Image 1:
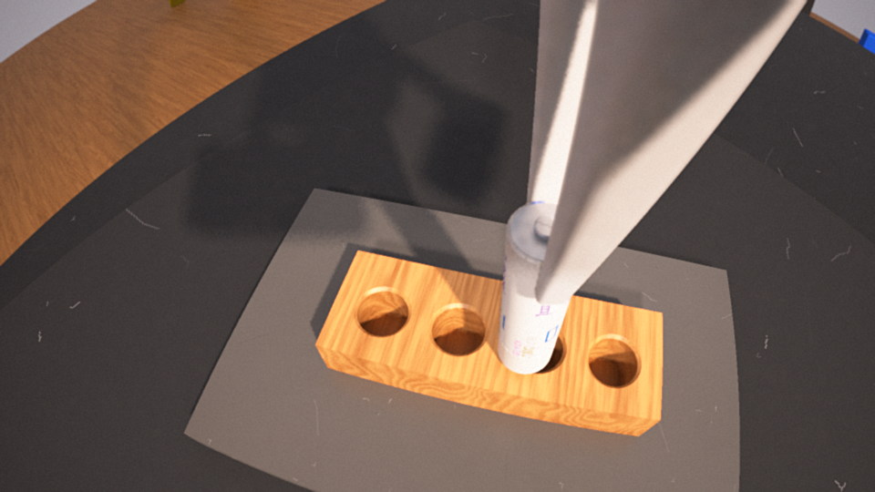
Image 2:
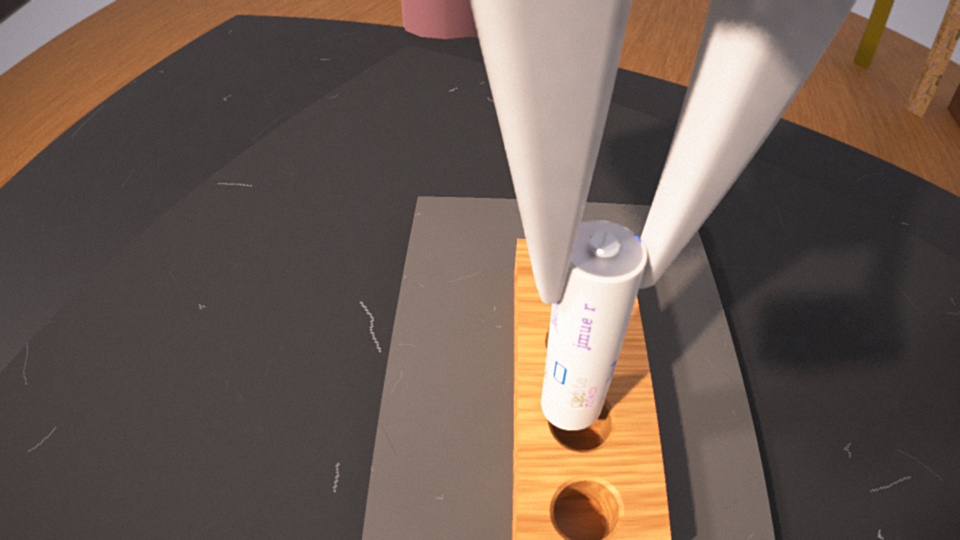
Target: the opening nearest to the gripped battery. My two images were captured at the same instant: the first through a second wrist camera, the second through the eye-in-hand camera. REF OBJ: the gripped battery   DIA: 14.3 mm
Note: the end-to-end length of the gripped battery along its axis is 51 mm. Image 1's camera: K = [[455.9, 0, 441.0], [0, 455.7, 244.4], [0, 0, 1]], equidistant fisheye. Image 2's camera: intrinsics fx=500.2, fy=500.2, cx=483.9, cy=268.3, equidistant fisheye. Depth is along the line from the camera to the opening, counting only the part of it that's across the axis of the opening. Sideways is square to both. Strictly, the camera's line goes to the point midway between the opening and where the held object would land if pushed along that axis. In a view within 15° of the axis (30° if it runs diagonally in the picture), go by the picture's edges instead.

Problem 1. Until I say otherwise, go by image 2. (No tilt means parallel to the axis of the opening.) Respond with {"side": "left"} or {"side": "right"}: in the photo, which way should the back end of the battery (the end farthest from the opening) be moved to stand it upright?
{"side": "right"}
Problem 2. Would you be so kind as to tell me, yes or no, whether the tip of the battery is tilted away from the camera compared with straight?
No
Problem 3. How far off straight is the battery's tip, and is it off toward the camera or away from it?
2.2°, toward the camera
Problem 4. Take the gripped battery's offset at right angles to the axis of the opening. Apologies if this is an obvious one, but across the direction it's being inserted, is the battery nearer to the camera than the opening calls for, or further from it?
further
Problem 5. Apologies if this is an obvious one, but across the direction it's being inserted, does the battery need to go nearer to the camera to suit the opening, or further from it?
nearer
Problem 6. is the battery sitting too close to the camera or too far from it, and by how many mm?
too far from the camera, 2 mm
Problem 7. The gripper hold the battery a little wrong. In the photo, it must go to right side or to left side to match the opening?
Right side
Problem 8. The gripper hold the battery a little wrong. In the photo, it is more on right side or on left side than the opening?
Left side
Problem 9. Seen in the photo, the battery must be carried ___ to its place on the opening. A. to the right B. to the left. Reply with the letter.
A
